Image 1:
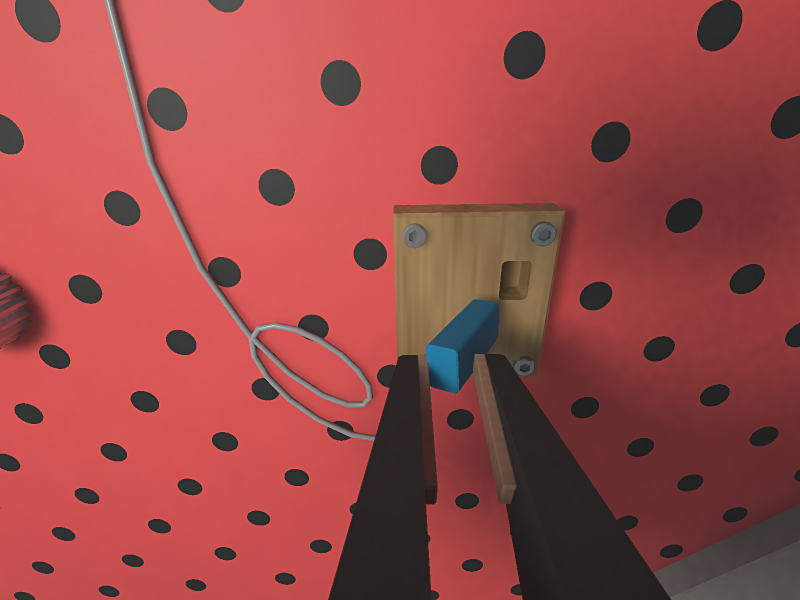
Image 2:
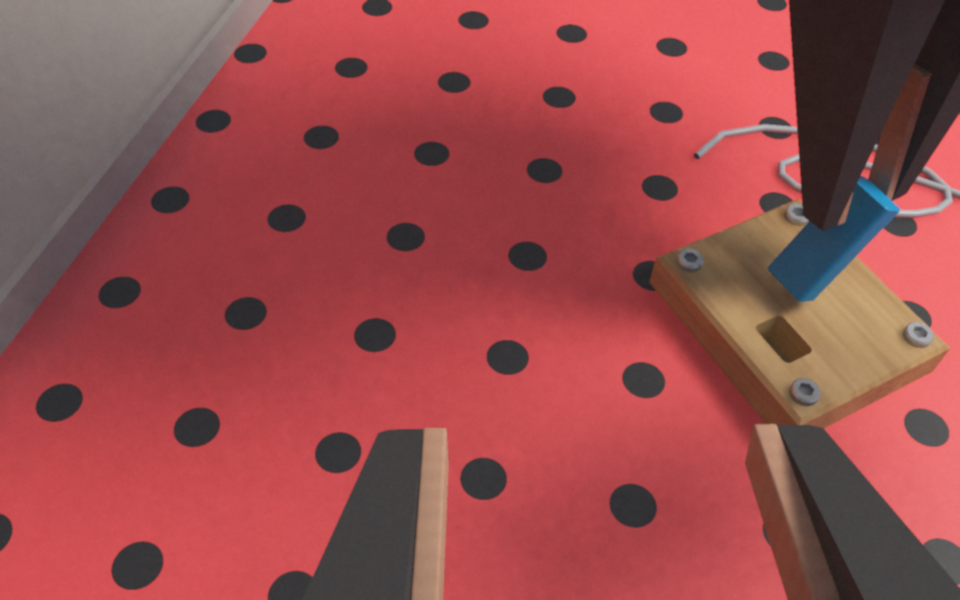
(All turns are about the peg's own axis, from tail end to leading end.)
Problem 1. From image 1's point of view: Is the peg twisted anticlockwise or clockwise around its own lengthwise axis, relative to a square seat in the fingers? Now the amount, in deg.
4° anticlockwise

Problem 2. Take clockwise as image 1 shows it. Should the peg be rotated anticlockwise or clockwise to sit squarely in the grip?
Clockwise

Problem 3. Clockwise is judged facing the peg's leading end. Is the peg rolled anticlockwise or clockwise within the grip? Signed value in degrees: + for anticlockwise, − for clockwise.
-4

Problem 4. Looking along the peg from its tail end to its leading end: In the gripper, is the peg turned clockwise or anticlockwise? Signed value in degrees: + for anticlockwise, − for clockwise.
+4
